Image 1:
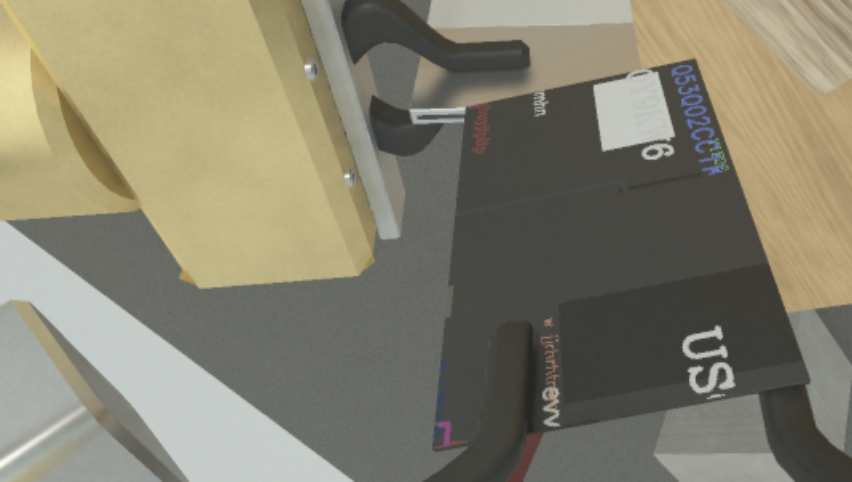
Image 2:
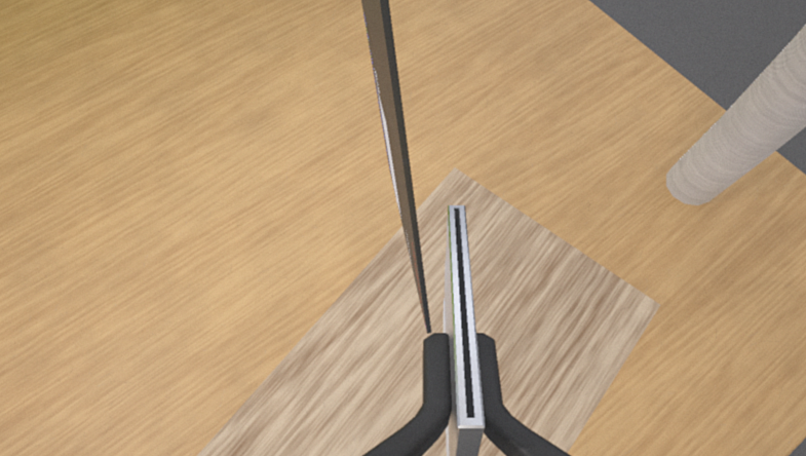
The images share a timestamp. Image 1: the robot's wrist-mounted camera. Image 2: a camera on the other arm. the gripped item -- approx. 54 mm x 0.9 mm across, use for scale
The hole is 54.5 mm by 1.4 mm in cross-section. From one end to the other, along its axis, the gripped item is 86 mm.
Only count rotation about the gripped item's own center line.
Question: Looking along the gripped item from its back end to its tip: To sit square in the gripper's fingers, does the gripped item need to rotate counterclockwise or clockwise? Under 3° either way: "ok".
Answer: clockwise
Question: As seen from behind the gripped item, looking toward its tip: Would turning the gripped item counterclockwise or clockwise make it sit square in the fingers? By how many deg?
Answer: 11° clockwise
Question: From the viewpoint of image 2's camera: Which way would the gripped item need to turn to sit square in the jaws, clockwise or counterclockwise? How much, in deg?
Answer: 11° clockwise
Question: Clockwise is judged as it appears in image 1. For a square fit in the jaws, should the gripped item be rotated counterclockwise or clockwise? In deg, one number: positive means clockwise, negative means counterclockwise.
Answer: 11
